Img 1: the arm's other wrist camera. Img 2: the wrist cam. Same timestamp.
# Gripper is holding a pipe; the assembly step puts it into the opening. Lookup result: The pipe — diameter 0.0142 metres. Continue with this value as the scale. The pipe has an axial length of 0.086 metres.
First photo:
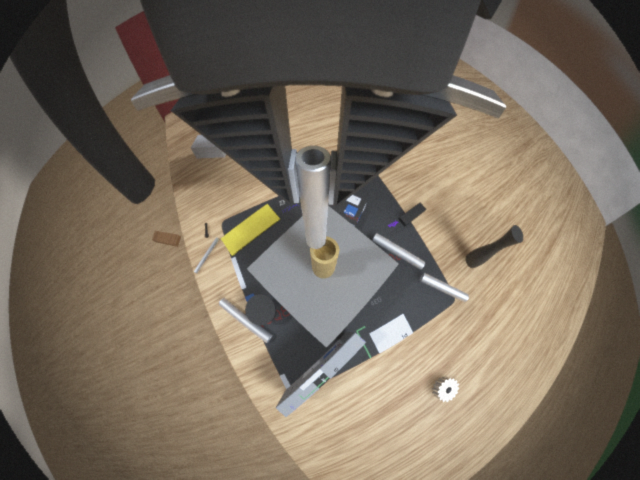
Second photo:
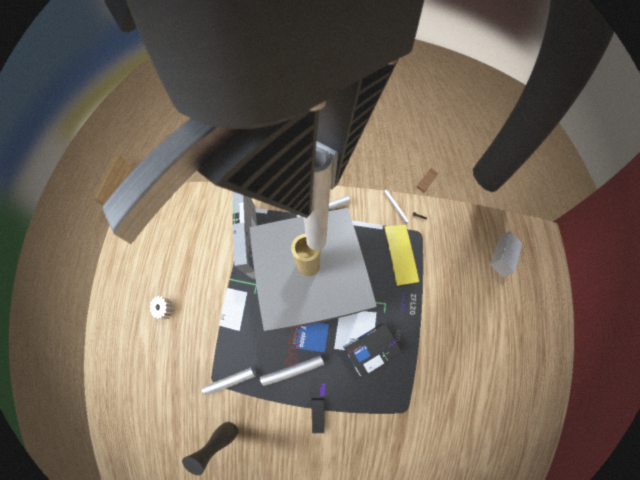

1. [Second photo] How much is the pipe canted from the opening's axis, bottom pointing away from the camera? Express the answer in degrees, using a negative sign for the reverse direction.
0
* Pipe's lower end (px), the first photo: (315, 239)
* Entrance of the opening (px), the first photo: (324, 249)
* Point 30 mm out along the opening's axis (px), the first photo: (325, 233)
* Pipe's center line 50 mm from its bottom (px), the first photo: (314, 204)
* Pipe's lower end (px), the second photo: (316, 241)
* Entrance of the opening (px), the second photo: (305, 247)
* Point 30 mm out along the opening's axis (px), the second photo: (303, 230)
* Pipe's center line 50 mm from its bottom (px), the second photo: (315, 205)
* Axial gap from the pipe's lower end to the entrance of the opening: 6.8 mm
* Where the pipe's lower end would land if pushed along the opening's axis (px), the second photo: (316, 244)
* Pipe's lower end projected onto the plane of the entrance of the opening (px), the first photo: (316, 243)
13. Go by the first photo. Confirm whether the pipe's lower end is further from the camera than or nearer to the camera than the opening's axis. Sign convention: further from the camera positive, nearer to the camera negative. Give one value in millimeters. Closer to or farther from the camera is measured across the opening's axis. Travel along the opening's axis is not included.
5.3
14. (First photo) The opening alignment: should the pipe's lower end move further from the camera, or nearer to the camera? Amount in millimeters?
Nearer, 5.3 mm
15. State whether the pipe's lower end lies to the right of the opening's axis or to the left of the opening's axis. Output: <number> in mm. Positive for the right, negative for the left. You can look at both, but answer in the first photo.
-6.6
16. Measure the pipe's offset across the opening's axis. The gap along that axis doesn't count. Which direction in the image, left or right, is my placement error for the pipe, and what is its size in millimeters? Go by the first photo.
Left, 6.6 mm
